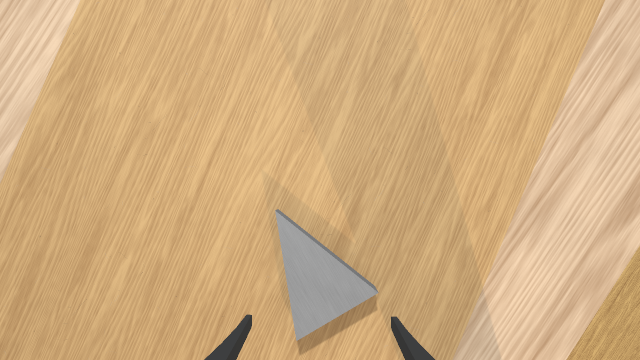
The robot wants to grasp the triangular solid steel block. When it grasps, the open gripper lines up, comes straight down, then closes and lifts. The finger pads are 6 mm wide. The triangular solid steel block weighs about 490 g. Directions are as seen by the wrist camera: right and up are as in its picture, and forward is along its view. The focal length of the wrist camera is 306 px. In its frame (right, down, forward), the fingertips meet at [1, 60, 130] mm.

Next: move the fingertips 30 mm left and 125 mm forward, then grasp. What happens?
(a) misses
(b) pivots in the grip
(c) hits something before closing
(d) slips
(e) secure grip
c

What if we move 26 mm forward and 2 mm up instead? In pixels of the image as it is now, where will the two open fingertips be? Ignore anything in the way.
[263, 292] and [379, 294]
